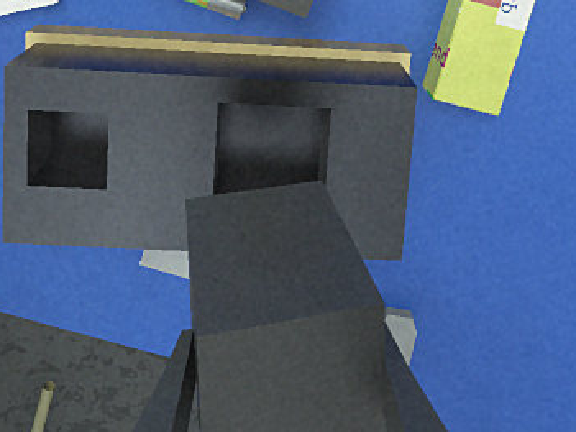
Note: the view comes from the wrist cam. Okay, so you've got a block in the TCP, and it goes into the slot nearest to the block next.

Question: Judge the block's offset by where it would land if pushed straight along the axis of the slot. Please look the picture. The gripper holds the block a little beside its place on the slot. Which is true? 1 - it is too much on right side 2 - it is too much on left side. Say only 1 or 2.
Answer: 2

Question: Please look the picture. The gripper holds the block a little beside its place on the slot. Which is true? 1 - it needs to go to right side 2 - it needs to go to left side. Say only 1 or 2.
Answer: 1

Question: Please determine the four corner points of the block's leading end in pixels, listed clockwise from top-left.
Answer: (185, 198), (322, 180), (323, 302), (191, 326)

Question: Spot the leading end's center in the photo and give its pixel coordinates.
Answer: (257, 252)

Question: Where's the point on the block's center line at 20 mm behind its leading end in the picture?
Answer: (270, 304)

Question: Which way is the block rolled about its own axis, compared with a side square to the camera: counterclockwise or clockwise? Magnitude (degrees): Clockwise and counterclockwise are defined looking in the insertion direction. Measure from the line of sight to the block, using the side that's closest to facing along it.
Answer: 11 degrees clockwise

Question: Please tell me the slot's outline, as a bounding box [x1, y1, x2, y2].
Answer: [212, 102, 331, 215]

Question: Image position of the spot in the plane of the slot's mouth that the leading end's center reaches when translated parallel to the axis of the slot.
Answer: (259, 174)

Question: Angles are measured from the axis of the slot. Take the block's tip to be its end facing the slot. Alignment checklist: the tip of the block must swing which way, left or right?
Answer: right

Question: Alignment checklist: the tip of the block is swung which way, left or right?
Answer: left

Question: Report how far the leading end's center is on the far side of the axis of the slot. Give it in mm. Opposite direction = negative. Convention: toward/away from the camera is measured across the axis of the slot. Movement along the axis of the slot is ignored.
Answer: 5.3

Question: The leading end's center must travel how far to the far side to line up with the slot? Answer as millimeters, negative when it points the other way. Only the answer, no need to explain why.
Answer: -5.3

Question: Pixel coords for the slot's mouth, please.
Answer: (271, 160)

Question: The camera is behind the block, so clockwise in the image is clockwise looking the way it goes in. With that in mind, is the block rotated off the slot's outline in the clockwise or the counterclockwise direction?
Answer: It's rotated off in the counterclockwise direction.

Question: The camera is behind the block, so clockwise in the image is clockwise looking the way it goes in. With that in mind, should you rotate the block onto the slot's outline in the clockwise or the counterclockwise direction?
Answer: Rotate it in the clockwise direction.
